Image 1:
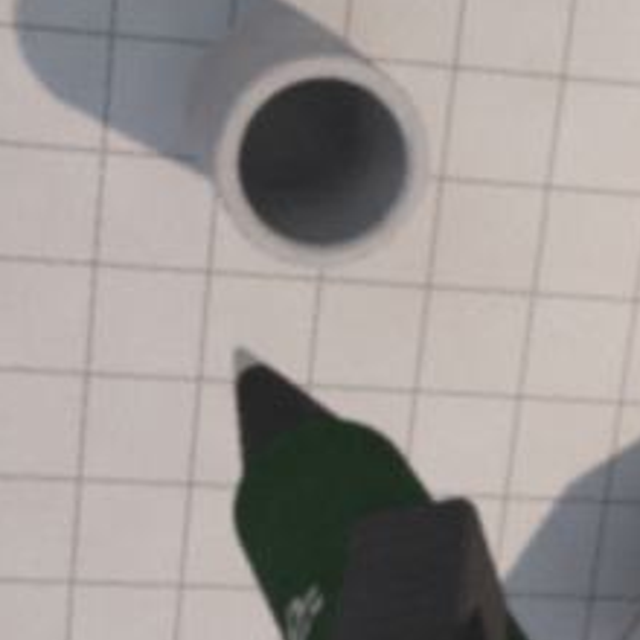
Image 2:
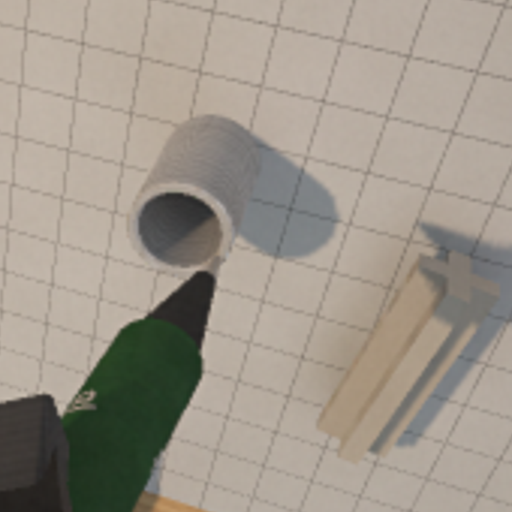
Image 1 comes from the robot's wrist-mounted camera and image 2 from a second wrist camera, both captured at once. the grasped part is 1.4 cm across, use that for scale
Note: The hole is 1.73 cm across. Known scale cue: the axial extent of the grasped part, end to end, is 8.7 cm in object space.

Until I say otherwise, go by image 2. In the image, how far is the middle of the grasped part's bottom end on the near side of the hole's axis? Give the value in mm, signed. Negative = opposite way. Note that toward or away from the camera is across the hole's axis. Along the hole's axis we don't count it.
14
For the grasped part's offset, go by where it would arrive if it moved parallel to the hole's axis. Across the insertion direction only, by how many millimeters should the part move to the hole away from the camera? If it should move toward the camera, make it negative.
+14 mm
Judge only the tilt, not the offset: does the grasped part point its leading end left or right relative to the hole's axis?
right
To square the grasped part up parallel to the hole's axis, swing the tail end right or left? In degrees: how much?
right, 5°
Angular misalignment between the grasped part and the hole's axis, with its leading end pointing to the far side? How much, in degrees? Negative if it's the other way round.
3
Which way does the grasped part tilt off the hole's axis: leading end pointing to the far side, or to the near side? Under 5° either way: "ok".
ok
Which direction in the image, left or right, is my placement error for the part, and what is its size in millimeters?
Right, 8 mm
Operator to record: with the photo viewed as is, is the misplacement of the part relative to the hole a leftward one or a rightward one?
Rightward
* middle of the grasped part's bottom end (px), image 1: (239, 353)
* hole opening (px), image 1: (324, 164)
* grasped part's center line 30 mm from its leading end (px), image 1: (316, 489)
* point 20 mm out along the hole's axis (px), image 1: (359, 206)
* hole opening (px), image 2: (178, 232)
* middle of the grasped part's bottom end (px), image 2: (217, 259)
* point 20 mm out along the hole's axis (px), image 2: (153, 287)
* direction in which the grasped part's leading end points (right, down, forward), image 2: [0.40, -0.52, 0.76]
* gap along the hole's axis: 25 mm
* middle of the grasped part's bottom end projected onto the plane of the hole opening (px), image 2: (244, 189)
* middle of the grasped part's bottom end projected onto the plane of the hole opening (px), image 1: (209, 284)
